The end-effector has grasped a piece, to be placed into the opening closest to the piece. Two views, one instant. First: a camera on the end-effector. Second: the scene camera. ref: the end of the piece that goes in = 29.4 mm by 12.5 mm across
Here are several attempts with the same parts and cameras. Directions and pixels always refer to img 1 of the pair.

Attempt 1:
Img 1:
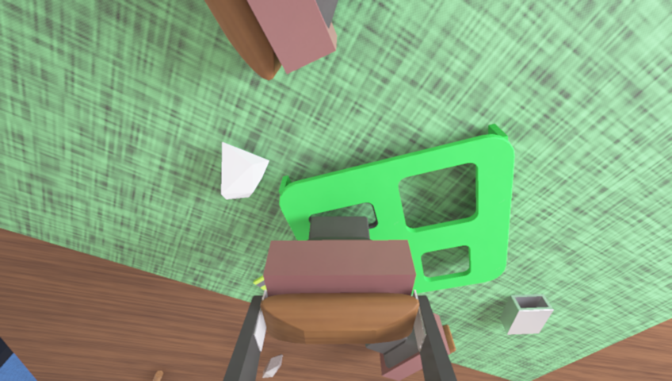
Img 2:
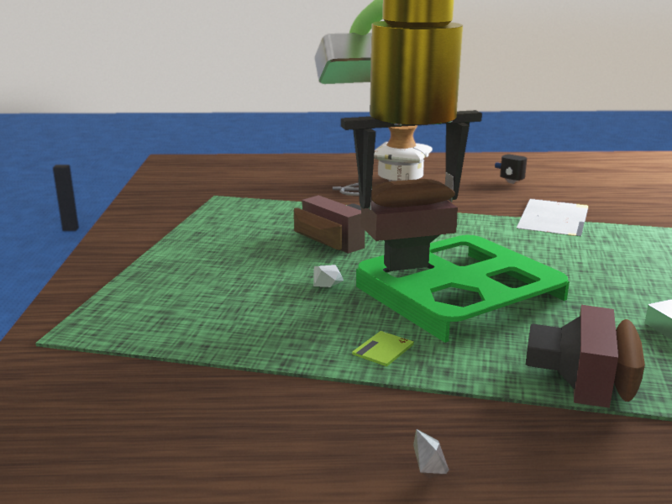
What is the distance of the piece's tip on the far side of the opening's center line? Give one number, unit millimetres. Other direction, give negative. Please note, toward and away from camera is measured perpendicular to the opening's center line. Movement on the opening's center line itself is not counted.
0.5

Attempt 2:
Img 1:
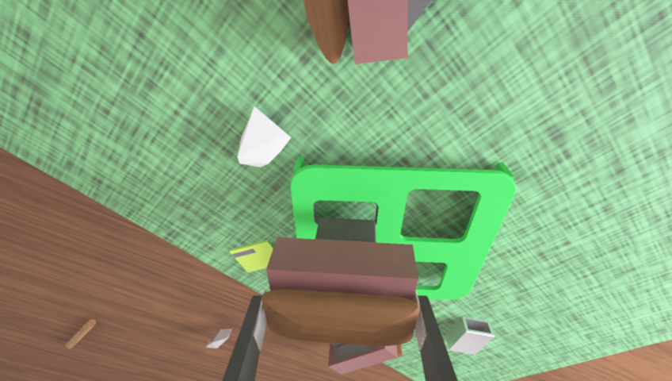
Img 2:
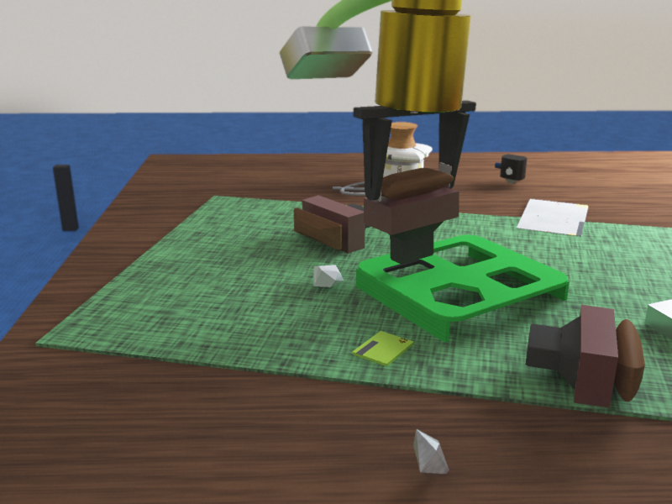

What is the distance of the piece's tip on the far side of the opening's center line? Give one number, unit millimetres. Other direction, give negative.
1.7

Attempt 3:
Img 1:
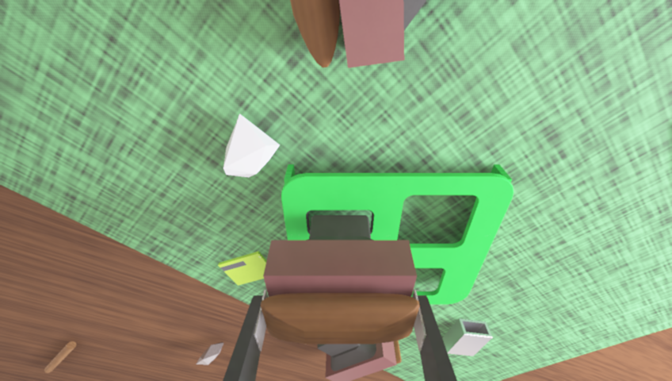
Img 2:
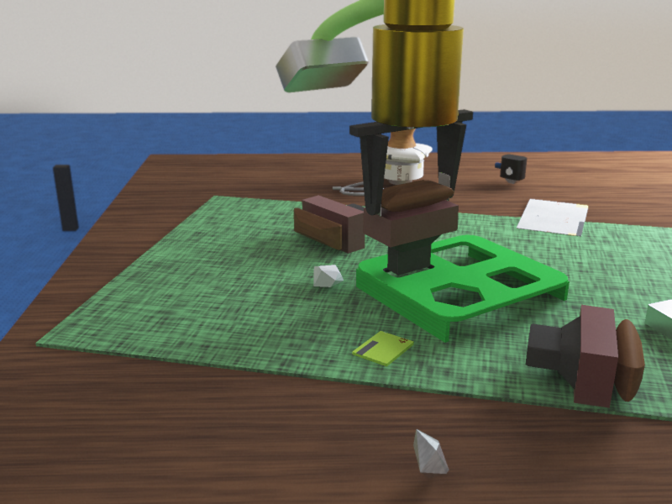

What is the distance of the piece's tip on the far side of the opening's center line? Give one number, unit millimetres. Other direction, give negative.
0.0

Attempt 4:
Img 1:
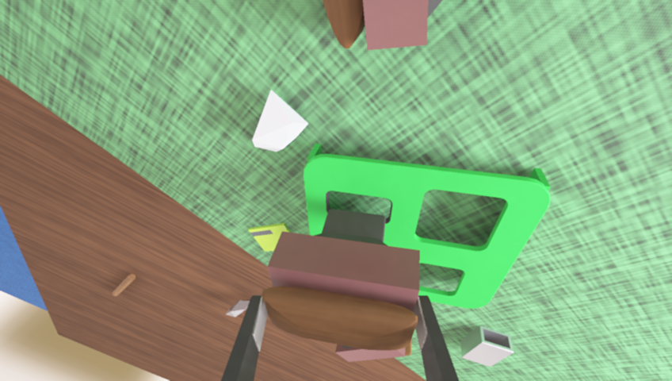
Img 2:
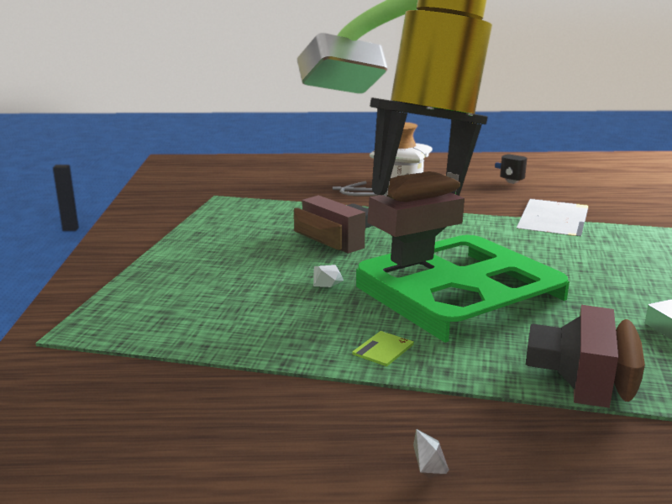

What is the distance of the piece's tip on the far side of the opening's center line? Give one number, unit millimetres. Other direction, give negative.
2.3

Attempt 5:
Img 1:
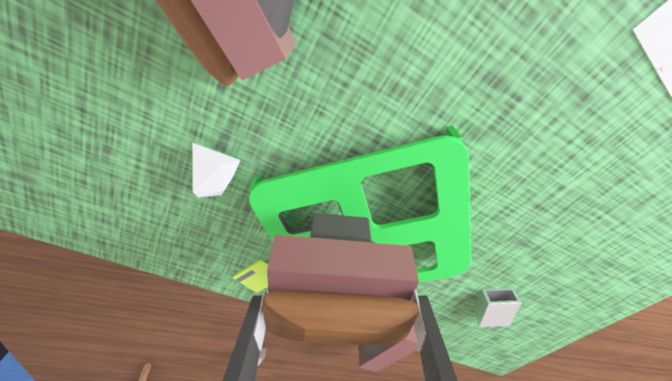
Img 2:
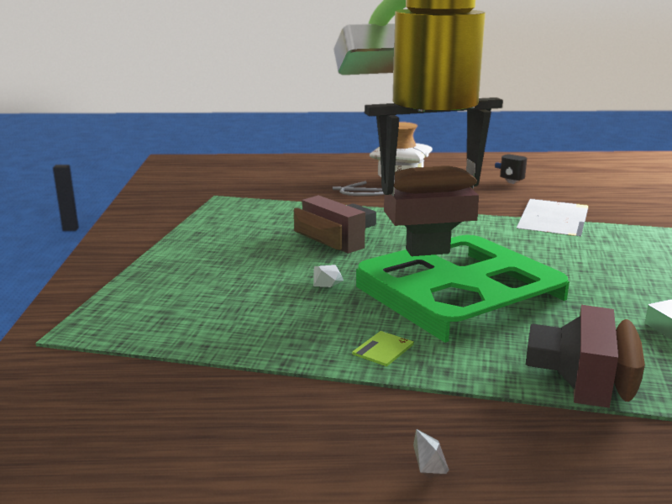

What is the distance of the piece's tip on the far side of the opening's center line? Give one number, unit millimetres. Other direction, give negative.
-5.2

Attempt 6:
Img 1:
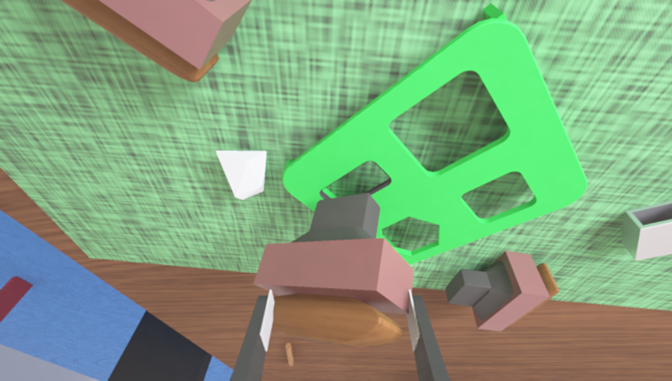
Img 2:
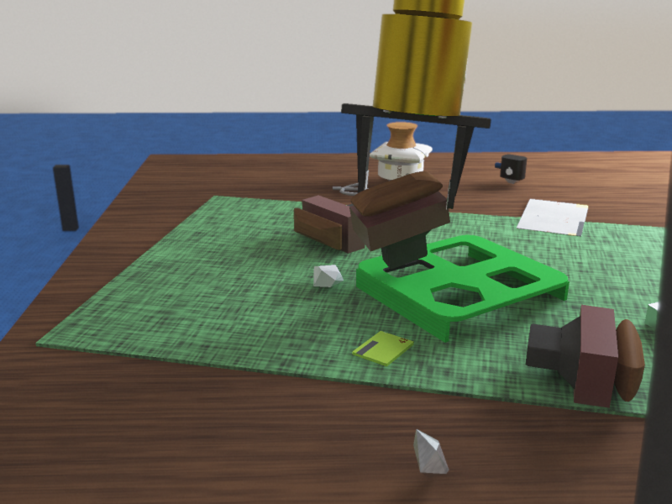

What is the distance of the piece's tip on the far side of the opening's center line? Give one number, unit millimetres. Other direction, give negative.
2.6
